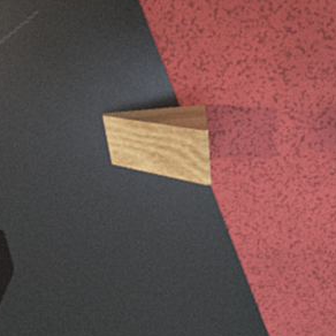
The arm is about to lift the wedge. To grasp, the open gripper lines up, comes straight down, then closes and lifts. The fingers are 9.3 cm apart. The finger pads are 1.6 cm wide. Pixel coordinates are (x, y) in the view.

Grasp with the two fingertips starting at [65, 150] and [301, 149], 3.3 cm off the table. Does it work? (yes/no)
no
